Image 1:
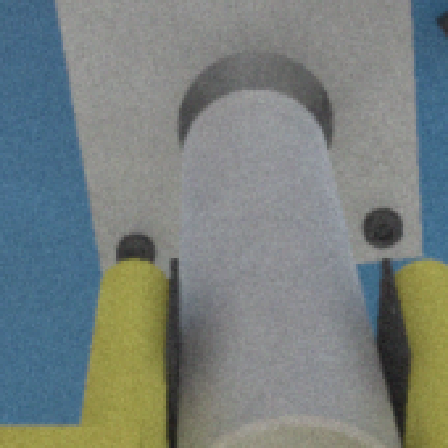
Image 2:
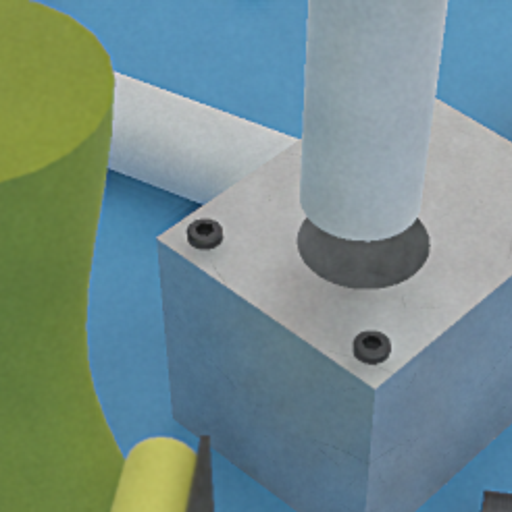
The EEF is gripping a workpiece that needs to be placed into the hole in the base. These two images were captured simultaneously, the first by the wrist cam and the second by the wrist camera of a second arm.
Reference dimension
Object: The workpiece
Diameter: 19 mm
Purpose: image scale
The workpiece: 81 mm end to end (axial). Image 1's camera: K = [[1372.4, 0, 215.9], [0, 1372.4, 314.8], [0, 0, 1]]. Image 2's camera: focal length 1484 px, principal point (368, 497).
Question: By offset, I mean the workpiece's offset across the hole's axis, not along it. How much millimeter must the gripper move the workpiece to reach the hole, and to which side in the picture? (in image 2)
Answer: 0.9 mm to the right

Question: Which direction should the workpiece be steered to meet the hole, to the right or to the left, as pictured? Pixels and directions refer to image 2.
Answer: It should be steered to the right.

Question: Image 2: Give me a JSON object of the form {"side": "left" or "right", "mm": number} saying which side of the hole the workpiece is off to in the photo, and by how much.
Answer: {"side": "left", "mm": 0.9}
